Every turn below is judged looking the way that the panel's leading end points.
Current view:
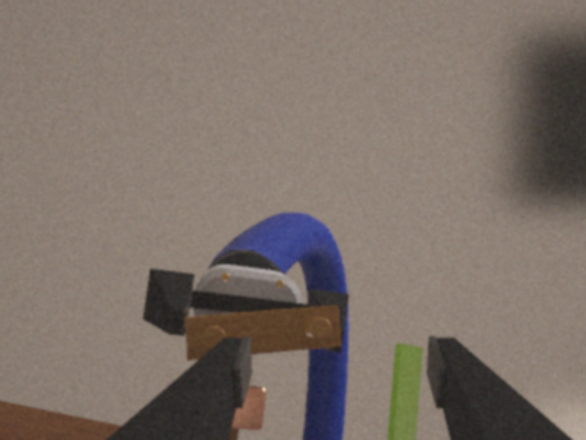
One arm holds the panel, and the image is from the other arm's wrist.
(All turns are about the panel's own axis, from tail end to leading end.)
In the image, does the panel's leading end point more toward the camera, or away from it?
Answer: toward
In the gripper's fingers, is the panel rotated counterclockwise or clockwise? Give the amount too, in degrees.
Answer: 11 deg clockwise
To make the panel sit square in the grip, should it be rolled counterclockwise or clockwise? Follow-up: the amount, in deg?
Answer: 11 deg counterclockwise
